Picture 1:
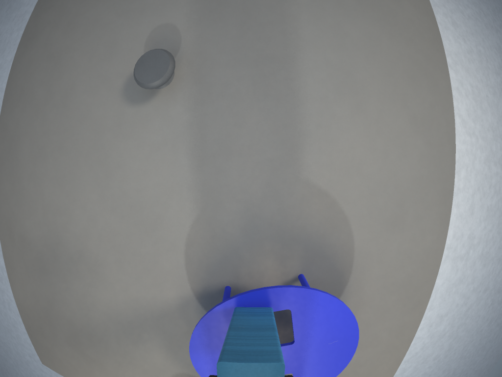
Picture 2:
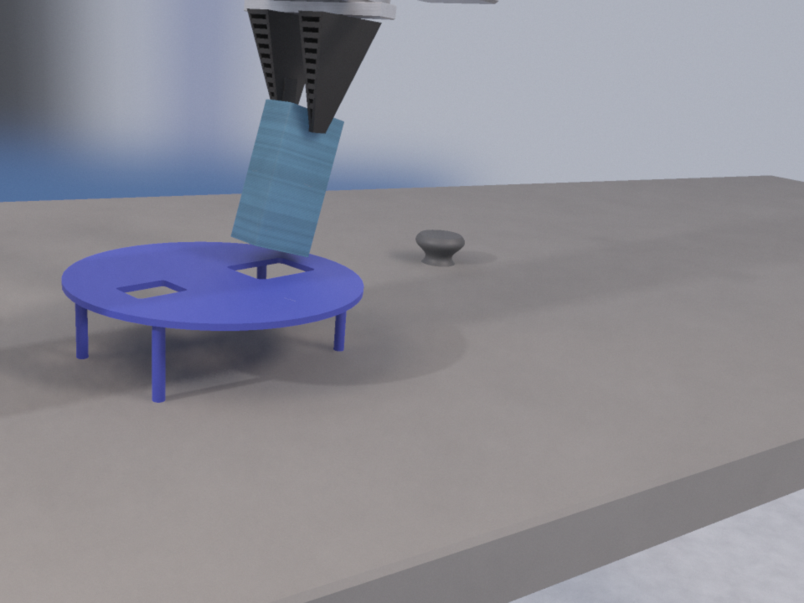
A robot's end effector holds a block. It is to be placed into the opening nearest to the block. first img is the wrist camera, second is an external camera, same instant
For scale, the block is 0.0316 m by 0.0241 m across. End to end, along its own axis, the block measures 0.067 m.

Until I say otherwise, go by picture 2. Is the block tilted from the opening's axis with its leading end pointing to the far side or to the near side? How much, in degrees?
near side, 10 degrees

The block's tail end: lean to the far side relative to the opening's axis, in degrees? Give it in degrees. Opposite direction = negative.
+10

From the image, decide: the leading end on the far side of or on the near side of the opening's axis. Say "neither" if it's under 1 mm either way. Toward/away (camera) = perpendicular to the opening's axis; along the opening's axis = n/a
far side

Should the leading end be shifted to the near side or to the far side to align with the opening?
near side

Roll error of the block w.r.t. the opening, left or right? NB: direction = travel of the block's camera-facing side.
left

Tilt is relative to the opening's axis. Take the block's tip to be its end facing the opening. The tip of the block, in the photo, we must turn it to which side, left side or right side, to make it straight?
right
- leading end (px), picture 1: [253, 329]
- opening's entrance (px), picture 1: [274, 330]
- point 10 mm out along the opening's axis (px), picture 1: [275, 340]
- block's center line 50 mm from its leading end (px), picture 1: [251, 371]
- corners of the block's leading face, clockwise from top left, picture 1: [234, 306], [272, 307], [271, 349], [234, 349]
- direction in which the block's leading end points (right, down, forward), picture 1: [0.03, 0.20, 0.98]
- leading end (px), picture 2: [269, 247]
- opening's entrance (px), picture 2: [271, 268]
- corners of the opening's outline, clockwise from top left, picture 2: [224, 266], [280, 257], [316, 269], [260, 280]
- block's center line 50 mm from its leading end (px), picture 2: [296, 145]
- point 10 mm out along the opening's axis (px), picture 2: [272, 247]
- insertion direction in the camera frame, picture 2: [-0.08, 0.95, 0.29]
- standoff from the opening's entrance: 6.3 mm
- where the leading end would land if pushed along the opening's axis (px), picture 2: [269, 259]
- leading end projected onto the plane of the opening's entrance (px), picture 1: [253, 323]
